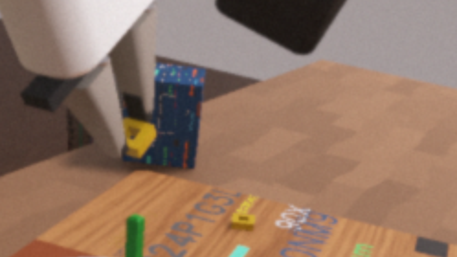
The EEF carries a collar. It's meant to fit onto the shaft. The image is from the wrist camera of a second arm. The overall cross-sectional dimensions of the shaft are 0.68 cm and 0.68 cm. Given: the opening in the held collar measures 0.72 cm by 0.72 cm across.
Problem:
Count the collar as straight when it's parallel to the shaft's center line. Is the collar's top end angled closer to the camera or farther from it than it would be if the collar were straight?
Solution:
It's angled closer to the camera.
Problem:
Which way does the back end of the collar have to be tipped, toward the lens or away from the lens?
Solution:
Away from the lens
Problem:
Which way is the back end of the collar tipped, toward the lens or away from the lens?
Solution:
Toward the lens
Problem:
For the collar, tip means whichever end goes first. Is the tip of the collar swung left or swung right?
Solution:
It's swung right.
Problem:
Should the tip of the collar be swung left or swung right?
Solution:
It should be swung left.
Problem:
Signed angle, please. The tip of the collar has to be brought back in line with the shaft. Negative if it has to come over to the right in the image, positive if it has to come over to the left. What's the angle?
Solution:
15°
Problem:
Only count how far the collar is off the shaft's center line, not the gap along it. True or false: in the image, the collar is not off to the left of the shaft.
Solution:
False
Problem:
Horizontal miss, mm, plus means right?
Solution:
-2.6 mm
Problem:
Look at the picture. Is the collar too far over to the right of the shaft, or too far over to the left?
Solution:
left
